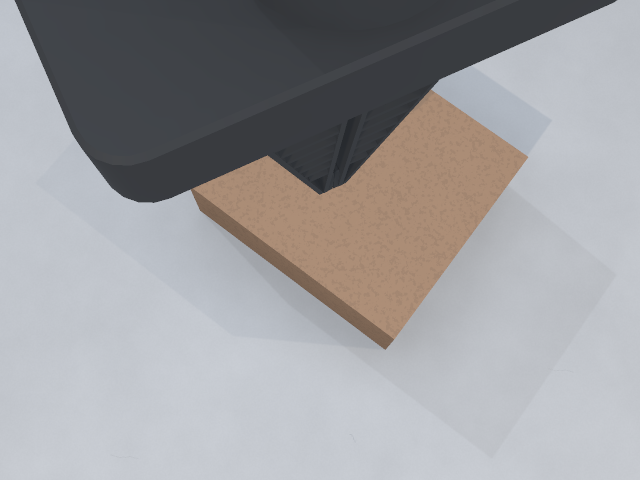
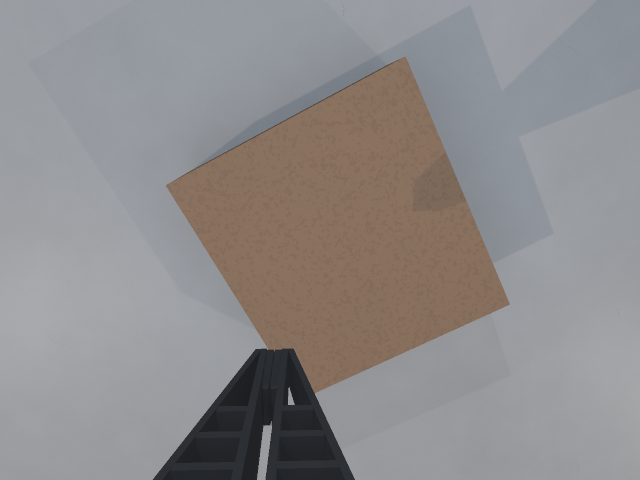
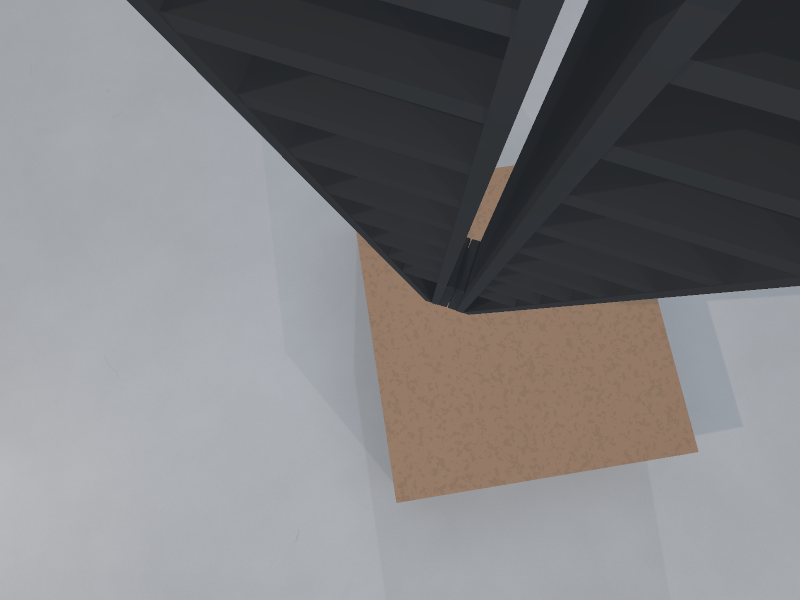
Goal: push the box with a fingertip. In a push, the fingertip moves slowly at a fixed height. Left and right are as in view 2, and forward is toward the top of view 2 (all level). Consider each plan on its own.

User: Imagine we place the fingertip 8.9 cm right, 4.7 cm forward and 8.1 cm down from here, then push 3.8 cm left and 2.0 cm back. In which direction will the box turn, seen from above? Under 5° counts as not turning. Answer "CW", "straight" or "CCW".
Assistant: straight

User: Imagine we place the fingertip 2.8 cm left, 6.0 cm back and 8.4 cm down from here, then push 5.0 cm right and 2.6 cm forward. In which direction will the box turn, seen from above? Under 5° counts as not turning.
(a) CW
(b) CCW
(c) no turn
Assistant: b

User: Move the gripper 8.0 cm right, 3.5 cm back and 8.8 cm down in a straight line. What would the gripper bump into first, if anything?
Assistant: The box

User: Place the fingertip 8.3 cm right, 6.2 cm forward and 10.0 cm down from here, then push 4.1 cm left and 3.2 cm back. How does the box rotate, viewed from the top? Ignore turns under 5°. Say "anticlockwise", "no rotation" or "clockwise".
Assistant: no rotation

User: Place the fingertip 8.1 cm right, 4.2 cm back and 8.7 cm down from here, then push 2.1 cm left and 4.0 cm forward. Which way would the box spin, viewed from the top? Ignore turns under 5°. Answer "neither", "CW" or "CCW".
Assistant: CCW

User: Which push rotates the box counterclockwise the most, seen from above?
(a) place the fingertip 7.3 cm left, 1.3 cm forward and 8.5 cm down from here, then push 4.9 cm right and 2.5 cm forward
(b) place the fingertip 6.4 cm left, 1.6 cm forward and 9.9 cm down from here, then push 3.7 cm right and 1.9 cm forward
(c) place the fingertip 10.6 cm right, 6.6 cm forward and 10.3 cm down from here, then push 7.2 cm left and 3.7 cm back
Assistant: (c)

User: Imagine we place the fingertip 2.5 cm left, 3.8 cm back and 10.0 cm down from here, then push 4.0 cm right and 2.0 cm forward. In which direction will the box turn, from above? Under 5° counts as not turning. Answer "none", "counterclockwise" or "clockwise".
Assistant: counterclockwise

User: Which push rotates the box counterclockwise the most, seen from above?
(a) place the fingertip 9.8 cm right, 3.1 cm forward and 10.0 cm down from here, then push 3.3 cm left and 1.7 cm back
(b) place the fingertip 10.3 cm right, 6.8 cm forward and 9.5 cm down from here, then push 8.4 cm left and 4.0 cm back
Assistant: (b)
